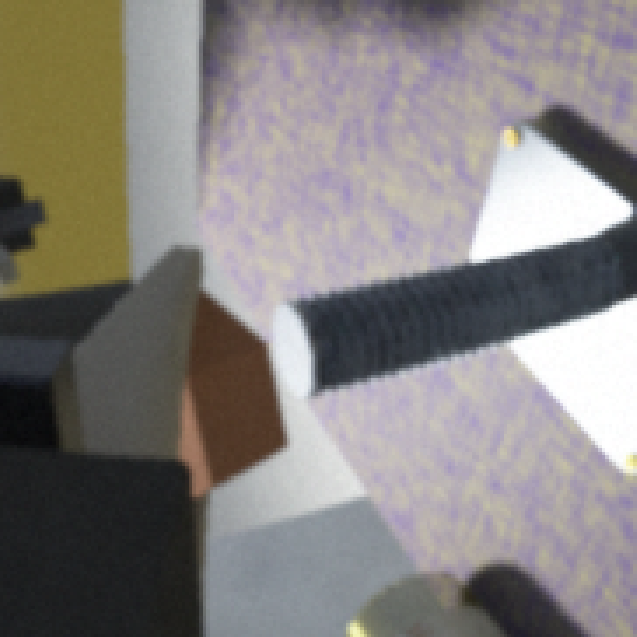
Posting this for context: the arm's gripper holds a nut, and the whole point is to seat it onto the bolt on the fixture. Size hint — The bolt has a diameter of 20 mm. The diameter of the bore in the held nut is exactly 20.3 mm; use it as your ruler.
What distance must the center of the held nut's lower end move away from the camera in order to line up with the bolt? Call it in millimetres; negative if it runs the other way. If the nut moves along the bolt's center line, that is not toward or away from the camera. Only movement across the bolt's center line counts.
+2.9
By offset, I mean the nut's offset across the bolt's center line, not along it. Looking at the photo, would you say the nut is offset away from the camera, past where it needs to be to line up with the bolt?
No
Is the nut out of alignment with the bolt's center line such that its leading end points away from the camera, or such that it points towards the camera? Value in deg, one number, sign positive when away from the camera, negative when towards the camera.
+19
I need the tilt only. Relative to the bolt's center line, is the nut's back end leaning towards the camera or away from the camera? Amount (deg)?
Towards, 19°
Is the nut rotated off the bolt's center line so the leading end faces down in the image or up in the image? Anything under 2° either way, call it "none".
Up
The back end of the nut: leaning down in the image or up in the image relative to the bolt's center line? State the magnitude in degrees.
Down, 10°
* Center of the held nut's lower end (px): (220, 382)
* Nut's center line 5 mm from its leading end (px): (198, 392)
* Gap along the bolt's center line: 15.7 mm
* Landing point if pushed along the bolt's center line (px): (301, 364)
